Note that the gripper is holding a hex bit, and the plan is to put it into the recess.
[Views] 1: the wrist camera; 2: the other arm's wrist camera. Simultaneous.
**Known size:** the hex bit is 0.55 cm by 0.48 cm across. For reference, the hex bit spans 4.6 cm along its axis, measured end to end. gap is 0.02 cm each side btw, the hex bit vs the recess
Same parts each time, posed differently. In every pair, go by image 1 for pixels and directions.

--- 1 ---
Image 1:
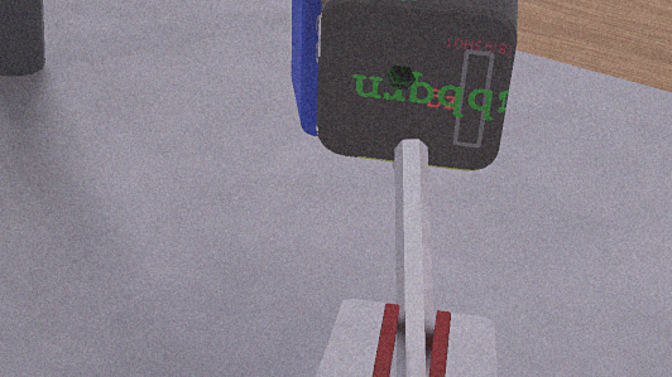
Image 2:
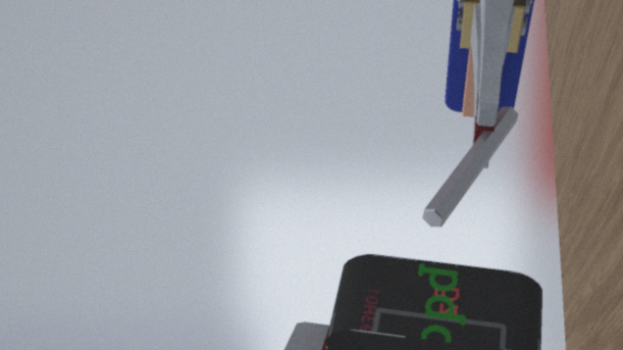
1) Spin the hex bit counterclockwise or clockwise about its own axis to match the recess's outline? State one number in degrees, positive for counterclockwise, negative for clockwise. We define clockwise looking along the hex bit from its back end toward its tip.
-5

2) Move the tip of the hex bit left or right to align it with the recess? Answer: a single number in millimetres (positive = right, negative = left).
-4.3

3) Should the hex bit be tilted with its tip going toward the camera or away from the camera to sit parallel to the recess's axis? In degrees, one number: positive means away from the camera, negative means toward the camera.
19

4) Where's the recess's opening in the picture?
[400, 78]

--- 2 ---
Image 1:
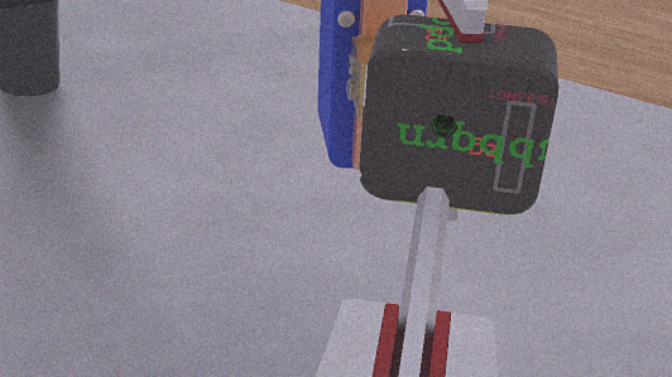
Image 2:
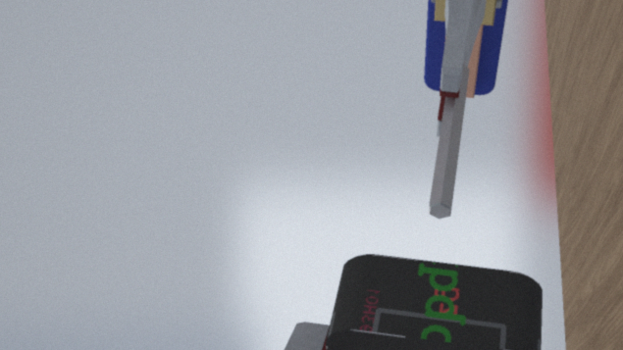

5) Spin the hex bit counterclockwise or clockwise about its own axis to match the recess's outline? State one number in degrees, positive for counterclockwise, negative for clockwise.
0

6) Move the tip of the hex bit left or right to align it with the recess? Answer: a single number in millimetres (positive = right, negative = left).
0.0

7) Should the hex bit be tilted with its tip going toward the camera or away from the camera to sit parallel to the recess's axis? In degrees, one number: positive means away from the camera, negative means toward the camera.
0

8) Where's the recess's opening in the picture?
[443, 126]
